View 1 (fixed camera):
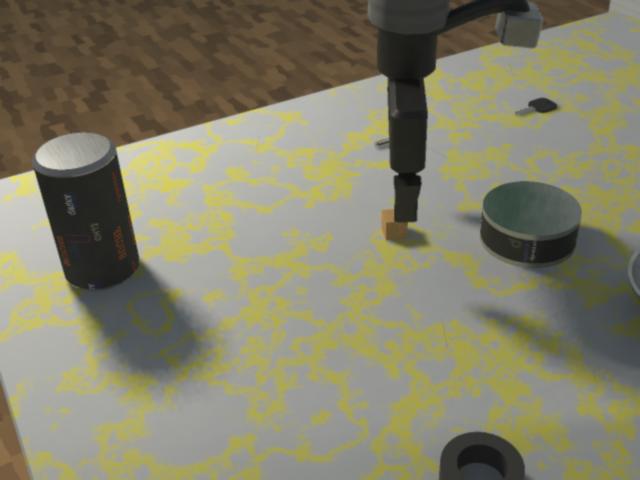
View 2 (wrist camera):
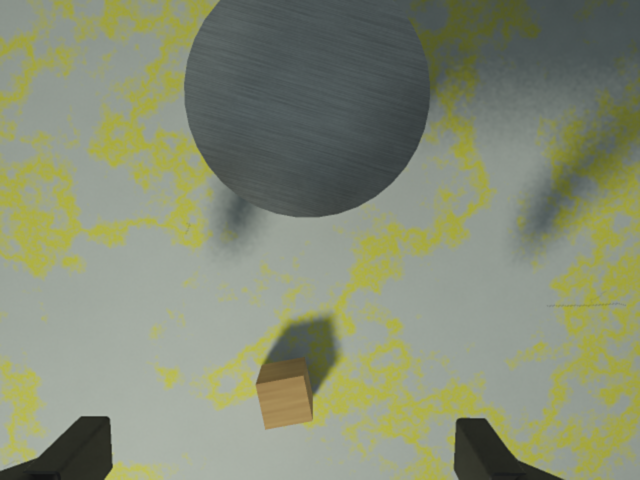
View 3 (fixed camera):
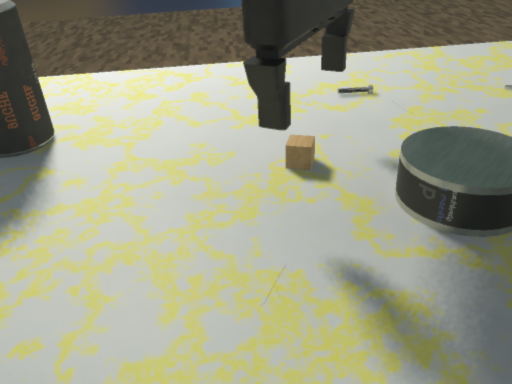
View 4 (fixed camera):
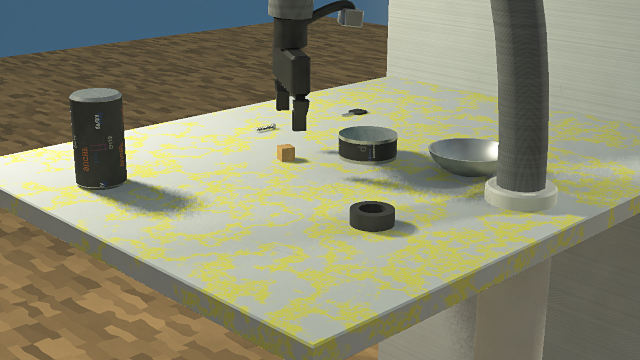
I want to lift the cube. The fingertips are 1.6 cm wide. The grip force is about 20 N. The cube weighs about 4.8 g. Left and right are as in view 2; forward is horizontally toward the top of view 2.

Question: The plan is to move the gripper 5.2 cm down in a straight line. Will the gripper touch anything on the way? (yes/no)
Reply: no
